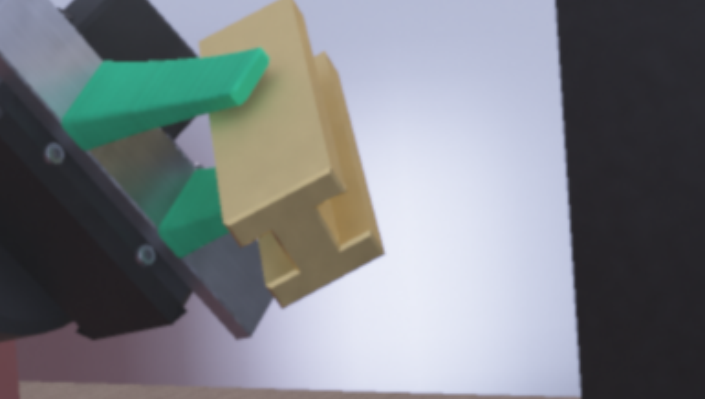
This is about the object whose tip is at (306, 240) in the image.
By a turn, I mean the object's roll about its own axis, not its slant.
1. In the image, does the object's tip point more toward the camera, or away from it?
toward

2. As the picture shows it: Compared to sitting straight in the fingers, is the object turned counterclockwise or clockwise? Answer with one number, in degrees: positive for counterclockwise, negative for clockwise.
-6
